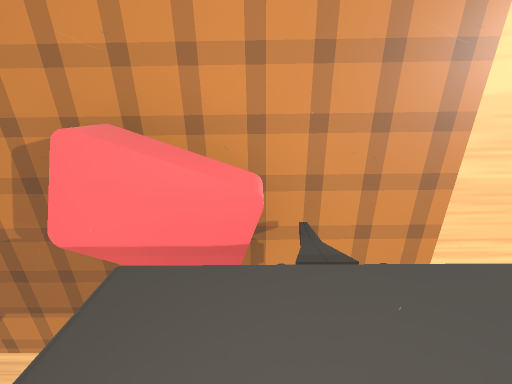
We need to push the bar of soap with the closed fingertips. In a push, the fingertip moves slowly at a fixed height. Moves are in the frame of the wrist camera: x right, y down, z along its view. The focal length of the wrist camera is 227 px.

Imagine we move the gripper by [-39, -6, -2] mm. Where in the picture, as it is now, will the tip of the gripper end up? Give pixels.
[232, 214]

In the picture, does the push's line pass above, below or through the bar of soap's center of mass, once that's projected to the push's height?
Through it

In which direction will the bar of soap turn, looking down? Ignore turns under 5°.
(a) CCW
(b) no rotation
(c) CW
b
